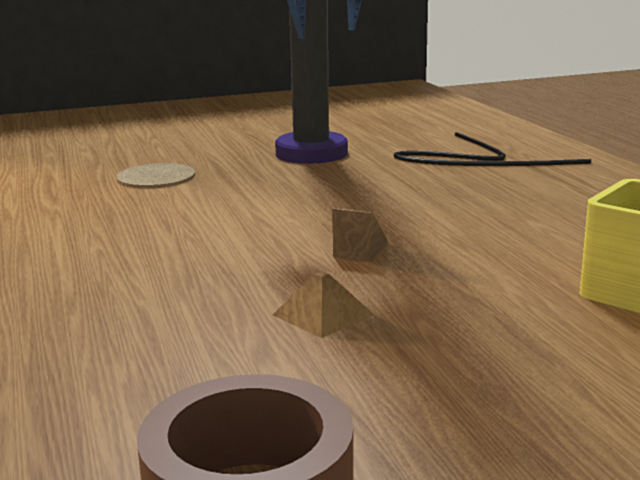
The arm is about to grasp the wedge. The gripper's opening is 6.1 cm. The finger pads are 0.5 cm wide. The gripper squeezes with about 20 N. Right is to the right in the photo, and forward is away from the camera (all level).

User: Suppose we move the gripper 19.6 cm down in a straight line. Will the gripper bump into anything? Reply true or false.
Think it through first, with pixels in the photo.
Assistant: Path of the gripper's tip: [327, 33] to [330, 244]
Height above the table: 18.3 cm to -1.3 cm
After 18.4 cm, a finger hits the table at [350, 222].
Answer: true
